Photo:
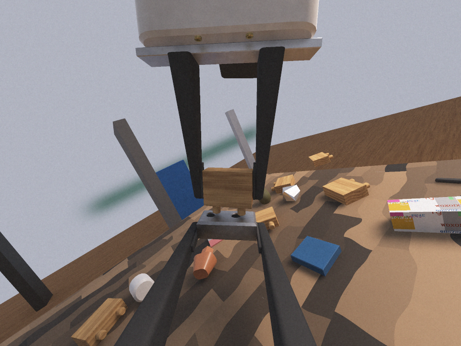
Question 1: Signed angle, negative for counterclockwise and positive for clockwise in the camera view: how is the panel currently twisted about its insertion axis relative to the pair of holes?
7°
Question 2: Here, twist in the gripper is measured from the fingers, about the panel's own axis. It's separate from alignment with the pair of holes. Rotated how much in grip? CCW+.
-7°
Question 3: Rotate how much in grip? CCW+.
+7°
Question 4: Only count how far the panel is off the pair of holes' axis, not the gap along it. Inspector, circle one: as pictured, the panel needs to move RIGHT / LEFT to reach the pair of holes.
Left
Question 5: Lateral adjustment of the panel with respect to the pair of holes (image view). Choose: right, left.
Left
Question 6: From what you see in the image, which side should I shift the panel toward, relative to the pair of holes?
The left
